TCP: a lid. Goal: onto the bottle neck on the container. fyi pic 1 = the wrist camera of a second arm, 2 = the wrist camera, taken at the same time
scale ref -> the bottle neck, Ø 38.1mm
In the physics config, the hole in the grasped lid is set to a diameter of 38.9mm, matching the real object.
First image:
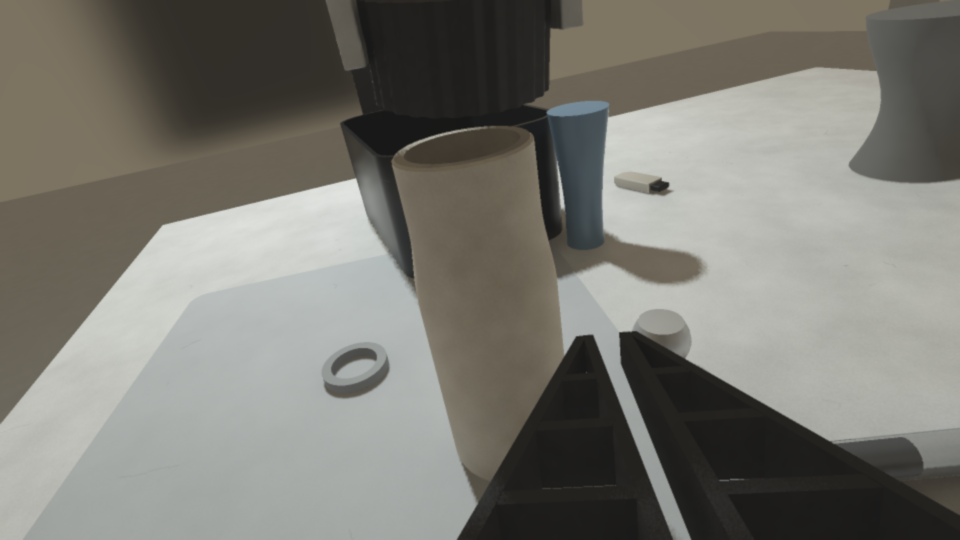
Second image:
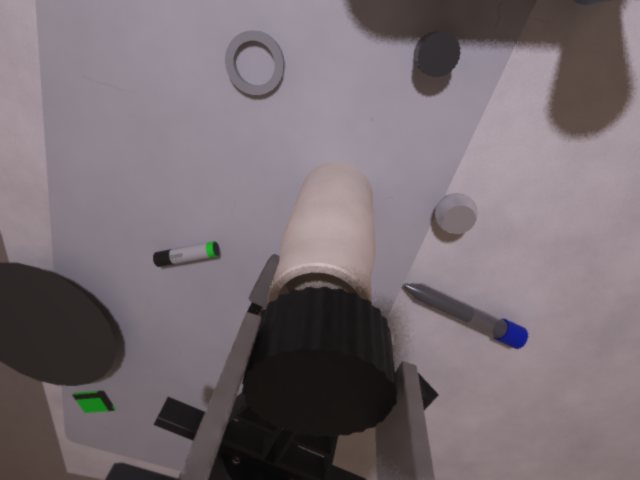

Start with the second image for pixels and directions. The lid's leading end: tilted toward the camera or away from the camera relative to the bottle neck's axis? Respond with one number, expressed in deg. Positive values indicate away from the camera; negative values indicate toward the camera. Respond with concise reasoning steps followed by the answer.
If it were straight, the lid would be seen about 42° from end-on
It's seen about 51° from end-on
Its back end leans 51 - 42 = 9° away from the camera, so its leading end points toward the camera
So: -9
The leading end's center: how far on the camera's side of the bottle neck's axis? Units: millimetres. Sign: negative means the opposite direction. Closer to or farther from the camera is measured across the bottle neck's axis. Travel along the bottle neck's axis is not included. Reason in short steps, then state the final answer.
The second image: leading end at (322, 335), bottle neck at (318, 308)
The first image: leading end at (461, 89), bottle neck at (461, 144)
Let g be the gap along the axis, d the offset away from the second image's camera, and s the offset to the right in the second image
s ≈ 2.7 mm
In the second image it looks 8.1 mm out along the axis: 0.62 g + 0.78 d - 0.01 s = 8.1
In the first image it looks 13.4 mm out along the axis: 0.97 g - 0.23 d + 0.06 s = 13.4
Solving: g = 13.6 mm, d = -0.4 mm
So: 0.4
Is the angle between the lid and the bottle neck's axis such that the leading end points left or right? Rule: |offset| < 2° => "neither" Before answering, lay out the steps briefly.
Leading end at (322, 335)
20 mm back along its center line: (319, 390)
If it were straight, that would be at (316, 383)
The difference has a component of 3.5 px right
At about 3.5 px/mm, that's 3.5 / 3.5 = 1.0 mm
Its back end leans asin(1.0 / 20) = 3° that way, so its leading end points left
So: left
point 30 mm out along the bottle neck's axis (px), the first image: (439, 19)
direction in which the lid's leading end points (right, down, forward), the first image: [0.07, 0.81, 0.58]
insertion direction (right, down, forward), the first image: [0.16, 0.86, 0.48]
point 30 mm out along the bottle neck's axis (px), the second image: (308, 373)
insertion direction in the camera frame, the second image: [0.11, -0.46, 0.88]
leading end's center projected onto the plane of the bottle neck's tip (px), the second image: (326, 309)
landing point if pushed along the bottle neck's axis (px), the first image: (470, 142)
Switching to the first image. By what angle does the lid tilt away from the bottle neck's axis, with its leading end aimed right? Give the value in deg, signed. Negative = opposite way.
-5
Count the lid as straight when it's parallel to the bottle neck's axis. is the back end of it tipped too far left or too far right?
right
